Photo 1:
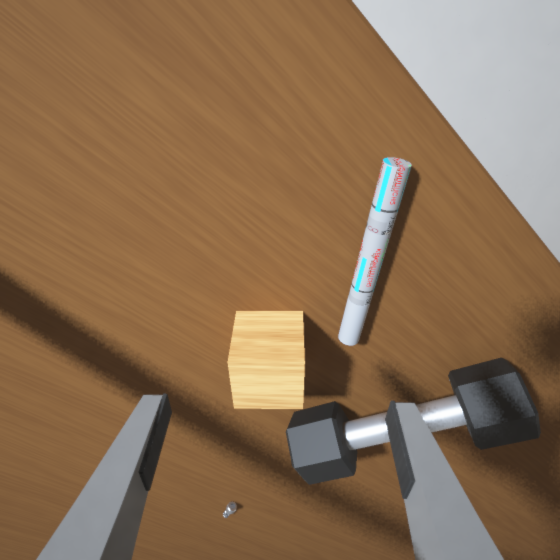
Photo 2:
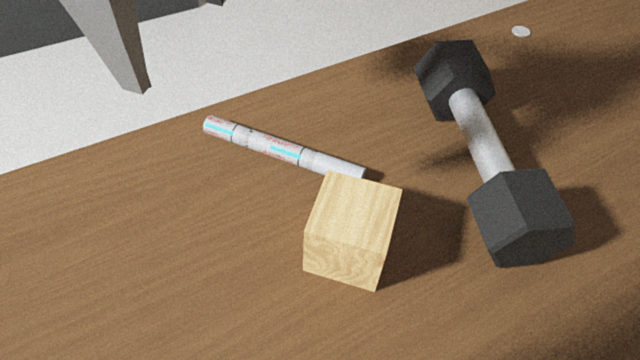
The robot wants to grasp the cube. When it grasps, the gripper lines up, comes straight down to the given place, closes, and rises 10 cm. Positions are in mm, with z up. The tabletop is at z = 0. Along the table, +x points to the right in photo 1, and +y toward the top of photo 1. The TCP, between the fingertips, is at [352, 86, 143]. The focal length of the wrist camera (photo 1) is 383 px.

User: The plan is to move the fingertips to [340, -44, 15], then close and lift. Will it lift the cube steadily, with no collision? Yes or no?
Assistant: Yes

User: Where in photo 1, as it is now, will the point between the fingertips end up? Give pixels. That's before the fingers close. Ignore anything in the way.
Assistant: [268, 367]

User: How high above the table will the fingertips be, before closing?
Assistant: 15 mm

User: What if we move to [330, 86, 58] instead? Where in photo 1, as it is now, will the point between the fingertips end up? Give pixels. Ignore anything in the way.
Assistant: [241, 265]

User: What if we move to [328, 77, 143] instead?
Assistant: [212, 419]

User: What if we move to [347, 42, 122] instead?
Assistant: [269, 424]

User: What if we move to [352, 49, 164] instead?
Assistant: [277, 520]

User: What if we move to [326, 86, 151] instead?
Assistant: [199, 426]

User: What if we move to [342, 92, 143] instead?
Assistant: [249, 394]

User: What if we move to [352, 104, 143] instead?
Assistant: [278, 371]

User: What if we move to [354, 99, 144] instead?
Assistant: [283, 385]
